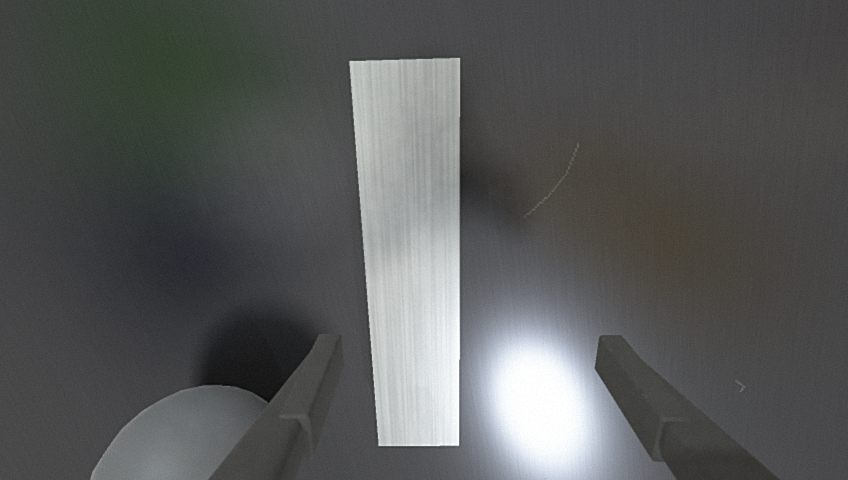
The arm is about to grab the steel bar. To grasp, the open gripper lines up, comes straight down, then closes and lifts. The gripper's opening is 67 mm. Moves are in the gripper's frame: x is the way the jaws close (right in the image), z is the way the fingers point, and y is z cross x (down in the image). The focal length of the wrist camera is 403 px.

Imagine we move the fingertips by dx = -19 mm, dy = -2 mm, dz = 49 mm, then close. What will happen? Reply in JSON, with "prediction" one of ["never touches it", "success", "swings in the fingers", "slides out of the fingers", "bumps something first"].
{"prediction": "success"}

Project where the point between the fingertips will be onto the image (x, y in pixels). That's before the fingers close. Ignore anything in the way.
(406, 272)

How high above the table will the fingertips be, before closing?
10 mm
